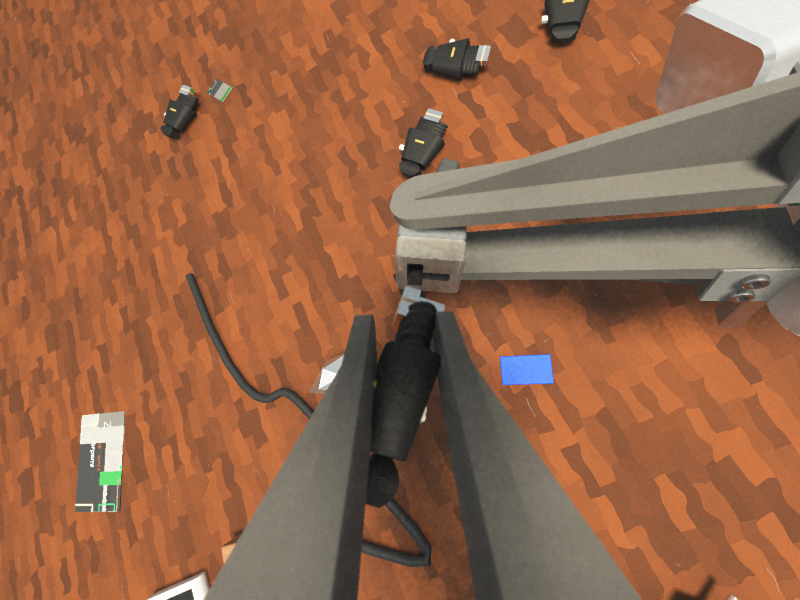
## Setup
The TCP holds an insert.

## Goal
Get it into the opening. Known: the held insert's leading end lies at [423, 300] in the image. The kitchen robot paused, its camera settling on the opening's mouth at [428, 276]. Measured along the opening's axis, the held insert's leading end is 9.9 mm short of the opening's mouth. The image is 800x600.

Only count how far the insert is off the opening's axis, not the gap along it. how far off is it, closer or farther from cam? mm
closer, 2.3 mm

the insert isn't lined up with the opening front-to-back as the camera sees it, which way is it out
forward, toward the camera

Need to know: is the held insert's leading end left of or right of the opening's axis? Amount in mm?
left, 1.0 mm

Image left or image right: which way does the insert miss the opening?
Image left

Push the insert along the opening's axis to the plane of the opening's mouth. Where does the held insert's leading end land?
[425, 272]

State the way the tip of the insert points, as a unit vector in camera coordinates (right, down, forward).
[0.26, -0.87, 0.42]

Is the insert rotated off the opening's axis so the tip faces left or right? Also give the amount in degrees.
right, 9°

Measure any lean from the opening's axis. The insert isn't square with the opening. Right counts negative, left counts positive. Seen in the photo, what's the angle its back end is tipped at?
9°

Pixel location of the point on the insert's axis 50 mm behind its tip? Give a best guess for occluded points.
[374, 482]

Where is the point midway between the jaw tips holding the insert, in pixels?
[404, 330]

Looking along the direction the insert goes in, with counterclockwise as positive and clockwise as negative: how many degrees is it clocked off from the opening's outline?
-11°

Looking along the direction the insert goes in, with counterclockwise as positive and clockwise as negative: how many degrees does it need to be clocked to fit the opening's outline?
11°
